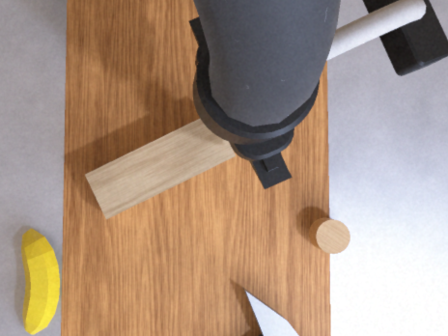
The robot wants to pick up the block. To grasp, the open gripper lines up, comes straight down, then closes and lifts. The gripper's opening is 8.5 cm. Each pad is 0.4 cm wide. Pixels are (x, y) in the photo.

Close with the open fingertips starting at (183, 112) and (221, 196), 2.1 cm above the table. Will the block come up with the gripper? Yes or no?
Yes
